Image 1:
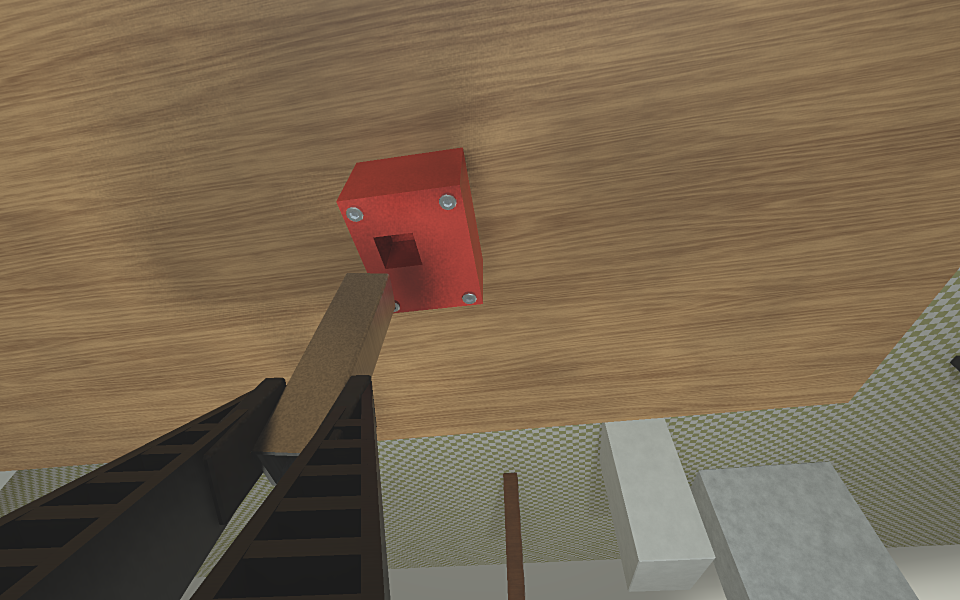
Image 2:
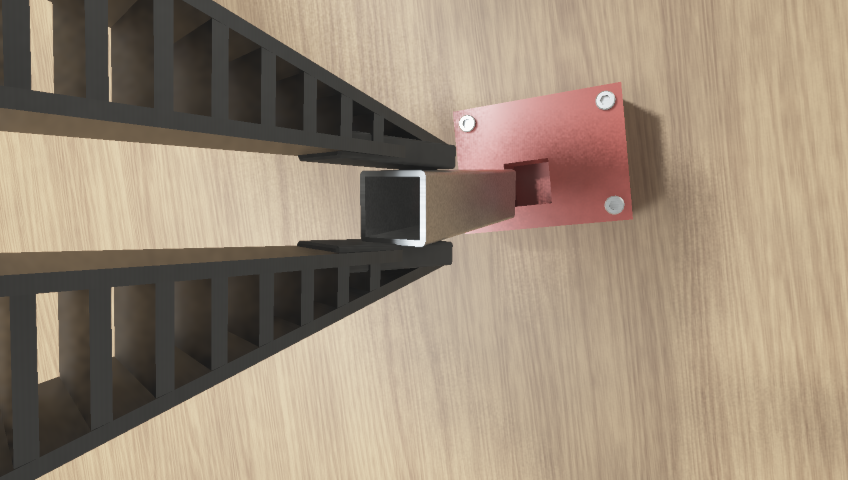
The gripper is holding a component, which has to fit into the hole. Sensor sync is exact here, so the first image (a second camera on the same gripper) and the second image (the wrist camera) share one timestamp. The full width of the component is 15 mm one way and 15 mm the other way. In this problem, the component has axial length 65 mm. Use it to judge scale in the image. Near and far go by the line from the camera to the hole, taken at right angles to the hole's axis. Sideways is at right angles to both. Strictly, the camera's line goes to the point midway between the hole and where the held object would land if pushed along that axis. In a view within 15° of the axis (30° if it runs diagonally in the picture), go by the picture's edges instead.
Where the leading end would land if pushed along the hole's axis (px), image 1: (386, 240)
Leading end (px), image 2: (492, 193)
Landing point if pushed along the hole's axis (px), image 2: (511, 193)
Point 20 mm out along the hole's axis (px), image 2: (517, 182)
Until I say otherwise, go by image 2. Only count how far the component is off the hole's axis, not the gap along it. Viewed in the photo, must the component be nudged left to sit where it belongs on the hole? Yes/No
No
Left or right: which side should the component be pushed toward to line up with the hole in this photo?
right
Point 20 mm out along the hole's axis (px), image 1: (390, 283)
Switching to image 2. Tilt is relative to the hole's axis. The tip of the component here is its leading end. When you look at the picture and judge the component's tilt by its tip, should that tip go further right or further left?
The tip should go further left.
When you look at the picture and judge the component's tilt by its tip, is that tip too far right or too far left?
The tip is too far right.
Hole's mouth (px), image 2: (527, 183)
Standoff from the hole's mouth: 30.6 mm
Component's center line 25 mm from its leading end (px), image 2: (463, 197)
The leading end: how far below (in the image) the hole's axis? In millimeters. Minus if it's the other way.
+3.8
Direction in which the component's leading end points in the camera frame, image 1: [0.05, -0.63, 0.78]
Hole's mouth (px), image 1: (398, 251)
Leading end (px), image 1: (371, 291)
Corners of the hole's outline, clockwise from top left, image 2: (503, 163), (548, 157), (552, 203), (507, 207)
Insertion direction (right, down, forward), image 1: [0.00, -0.68, 0.73]
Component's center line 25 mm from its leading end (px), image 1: (349, 342)
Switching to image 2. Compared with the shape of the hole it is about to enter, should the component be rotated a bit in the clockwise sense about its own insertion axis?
No
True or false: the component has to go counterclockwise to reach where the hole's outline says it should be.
True.
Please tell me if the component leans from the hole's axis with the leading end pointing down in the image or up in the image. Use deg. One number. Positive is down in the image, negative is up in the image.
-2.5
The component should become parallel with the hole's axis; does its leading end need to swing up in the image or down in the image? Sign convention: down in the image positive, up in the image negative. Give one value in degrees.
+2.5
